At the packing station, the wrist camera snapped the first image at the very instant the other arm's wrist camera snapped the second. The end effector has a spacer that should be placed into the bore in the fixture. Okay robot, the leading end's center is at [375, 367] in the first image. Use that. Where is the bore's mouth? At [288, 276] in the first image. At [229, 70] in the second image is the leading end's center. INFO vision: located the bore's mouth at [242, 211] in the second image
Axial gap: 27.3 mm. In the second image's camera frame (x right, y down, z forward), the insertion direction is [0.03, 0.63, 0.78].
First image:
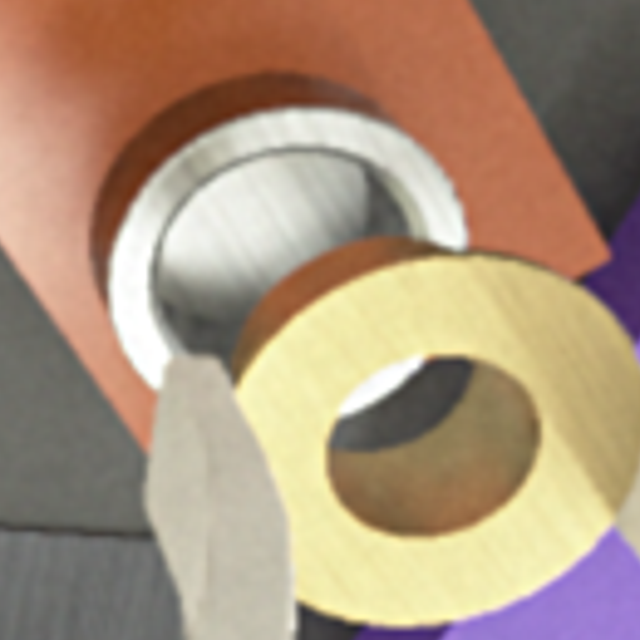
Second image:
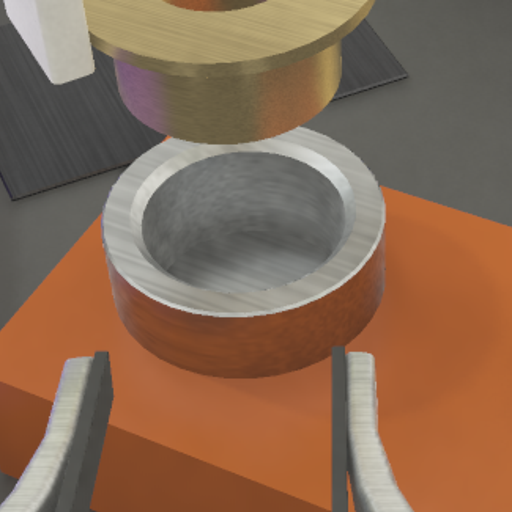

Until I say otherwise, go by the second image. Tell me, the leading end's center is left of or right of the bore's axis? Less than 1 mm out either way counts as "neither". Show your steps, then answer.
Leading end at [229, 70], bore at [242, 211]
Gap along the axis ≈ 27.3 mm
Pushed straight in, it lands at [244, 222]
Its miss has a component of 0.5 px right
Scale that way ≈ 6.88 px/mm
Offset = 0.5 / 6.88 = 0.1 mm
Final answer: neither

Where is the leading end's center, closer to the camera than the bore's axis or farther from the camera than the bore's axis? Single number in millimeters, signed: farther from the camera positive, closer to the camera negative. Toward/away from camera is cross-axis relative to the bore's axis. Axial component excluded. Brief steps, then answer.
The second image: leading end at [229, 70], bore at [242, 211]
The first image: leading end at [375, 367], bore at [288, 276]
Let g be the gap along the axis, d the offset away from the second image's camera, and s the offset to the right in the second image
s ≈ 0.1 mm
In the second image it looks 18.4 mm out along the axis: 0.73 g + 0.68 d = 18.4
In the first image it looks 2.0 mm across the axis (right is positive): -0.86 d - 0.52 s = 2.0
Solving: g = 27.4 mm, d = -2.4 mm
Final answer: -2.4

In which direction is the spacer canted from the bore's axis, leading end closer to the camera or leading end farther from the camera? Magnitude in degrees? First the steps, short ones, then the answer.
Leading end at [229, 70]
10 mm back along its center line: [223, 7]
If it were straight, that would be at [223, 7]
The difference has a component of 0.1 px farther from the camera
At about 4.75 px/mm, that's 0.1 / 4.75 = 0.0 mm
Its rear end leans asin(0.0 / 10) = 0° that way
Final answer: 0 degrees

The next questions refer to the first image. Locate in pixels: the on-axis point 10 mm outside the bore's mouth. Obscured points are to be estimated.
[314, 313]

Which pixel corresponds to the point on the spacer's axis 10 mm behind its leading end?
[408, 415]

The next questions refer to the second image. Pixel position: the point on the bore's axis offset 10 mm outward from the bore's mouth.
[237, 159]

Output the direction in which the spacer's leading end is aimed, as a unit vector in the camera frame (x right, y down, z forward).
[0.02, 0.63, 0.77]

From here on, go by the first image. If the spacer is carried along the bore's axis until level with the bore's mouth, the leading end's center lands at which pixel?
[298, 259]

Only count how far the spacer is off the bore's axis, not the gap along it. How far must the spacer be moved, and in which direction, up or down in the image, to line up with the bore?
2.3 mm down
